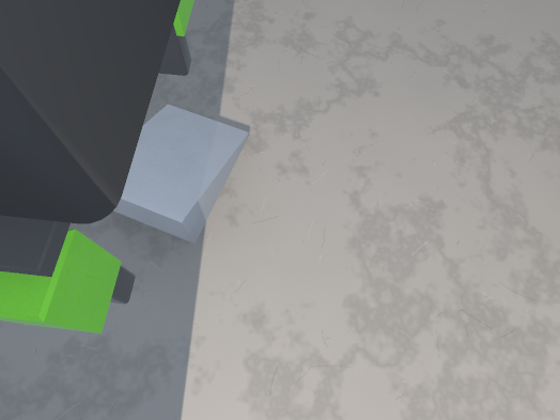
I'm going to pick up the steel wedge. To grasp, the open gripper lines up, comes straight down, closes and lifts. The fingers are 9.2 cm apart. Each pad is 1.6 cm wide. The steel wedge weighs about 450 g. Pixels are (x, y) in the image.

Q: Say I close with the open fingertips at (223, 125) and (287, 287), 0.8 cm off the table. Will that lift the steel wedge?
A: No.
